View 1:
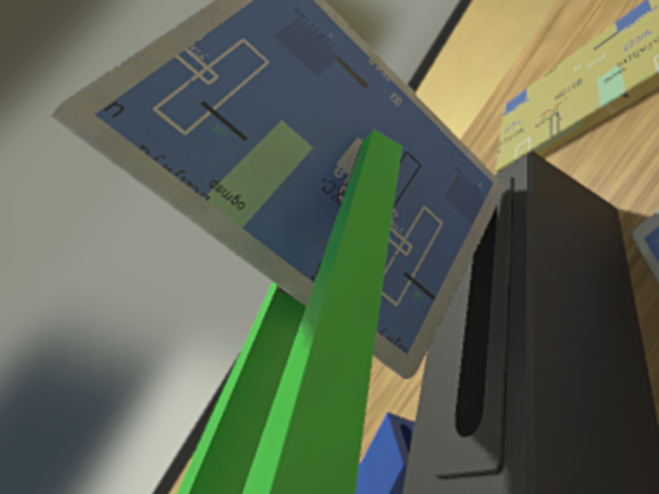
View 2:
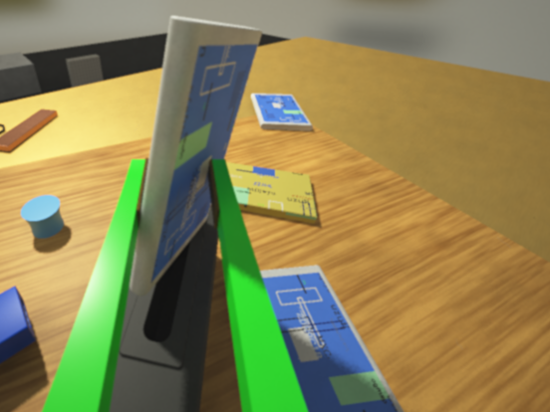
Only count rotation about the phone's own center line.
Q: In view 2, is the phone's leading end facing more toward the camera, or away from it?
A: Away

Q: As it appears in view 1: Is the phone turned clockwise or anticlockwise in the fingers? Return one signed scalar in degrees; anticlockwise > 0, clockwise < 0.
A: -30

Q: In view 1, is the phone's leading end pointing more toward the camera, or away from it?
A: Away
